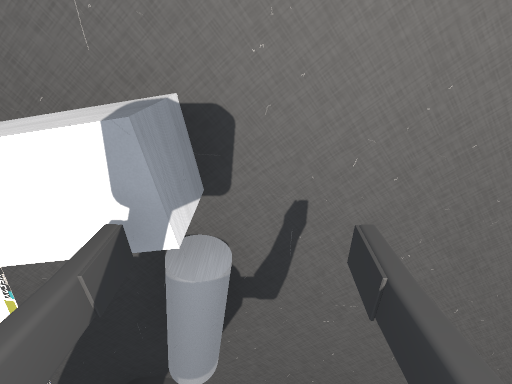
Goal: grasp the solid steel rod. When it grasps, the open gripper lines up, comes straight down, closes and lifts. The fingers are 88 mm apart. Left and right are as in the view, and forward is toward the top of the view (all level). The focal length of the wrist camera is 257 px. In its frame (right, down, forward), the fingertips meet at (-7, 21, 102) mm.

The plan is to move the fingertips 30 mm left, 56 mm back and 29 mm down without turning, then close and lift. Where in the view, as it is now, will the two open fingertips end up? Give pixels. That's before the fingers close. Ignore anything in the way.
(123, 283) and (268, 284)

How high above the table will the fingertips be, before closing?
33 mm

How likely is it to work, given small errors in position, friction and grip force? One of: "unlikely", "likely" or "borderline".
unlikely
